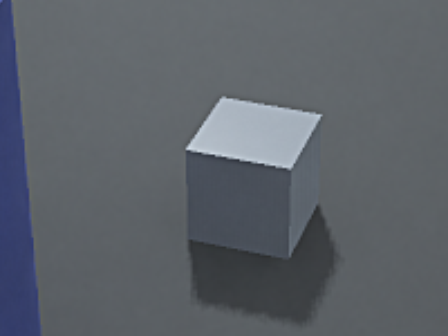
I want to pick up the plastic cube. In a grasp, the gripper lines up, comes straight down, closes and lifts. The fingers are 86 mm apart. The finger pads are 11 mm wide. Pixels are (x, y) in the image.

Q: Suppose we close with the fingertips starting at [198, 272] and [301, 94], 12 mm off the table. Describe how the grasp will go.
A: It's held firmly, and lifts cleanly.
